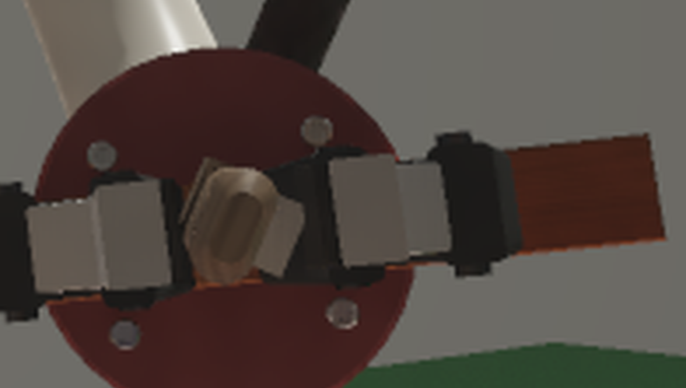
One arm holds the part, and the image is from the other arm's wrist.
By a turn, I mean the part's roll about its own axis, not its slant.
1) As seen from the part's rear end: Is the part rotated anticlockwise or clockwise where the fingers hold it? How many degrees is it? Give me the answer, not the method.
30 degrees anticlockwise
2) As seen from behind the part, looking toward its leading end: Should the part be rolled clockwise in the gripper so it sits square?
yes
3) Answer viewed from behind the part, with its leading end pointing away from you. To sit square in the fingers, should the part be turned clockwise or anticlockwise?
clockwise
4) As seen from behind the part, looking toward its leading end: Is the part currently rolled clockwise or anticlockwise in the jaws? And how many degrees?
30 degrees anticlockwise
